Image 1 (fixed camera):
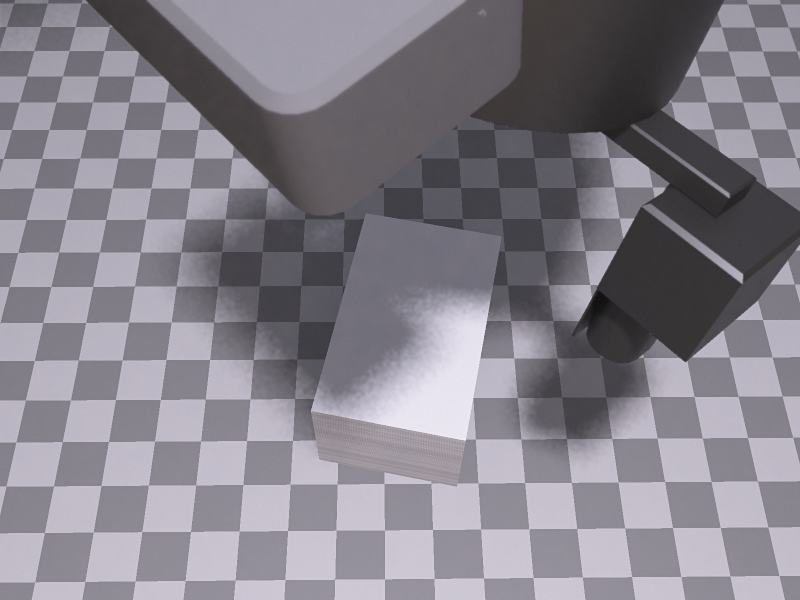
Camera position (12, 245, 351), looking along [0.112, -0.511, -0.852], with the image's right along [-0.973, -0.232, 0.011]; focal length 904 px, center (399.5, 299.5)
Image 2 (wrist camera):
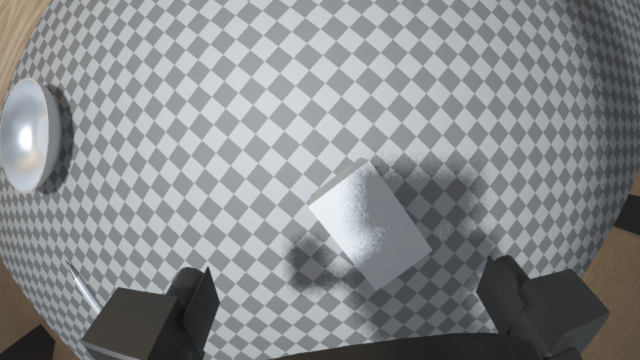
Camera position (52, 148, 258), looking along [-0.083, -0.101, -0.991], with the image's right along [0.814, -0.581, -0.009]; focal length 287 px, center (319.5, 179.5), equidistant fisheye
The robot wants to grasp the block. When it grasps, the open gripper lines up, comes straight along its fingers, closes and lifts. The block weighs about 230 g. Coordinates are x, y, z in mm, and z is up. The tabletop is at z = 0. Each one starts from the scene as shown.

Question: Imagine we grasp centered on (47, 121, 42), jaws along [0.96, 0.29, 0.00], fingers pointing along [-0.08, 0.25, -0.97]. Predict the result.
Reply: It slips out as the fingers close.

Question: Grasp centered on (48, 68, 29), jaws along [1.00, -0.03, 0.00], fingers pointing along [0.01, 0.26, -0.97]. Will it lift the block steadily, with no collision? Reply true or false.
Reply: true

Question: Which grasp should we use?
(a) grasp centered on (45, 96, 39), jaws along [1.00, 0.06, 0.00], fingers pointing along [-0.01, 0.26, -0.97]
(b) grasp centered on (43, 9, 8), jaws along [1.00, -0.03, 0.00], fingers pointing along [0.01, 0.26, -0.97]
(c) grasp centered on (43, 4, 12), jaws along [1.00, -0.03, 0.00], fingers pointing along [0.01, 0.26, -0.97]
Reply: (a)

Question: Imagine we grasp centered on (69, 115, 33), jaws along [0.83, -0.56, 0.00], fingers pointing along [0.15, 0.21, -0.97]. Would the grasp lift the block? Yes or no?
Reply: No

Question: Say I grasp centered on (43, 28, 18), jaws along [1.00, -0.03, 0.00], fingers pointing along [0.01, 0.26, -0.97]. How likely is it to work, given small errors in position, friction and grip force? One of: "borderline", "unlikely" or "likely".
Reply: likely

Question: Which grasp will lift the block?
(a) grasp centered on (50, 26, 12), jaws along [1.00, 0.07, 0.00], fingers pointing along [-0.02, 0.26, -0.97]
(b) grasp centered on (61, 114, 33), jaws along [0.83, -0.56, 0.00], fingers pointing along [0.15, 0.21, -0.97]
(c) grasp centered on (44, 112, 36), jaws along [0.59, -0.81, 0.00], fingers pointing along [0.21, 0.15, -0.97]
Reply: (a)

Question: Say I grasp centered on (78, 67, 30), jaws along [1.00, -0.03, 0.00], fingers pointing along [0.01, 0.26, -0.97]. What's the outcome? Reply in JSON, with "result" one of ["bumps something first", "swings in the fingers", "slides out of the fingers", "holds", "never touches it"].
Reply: {"result": "bumps something first"}
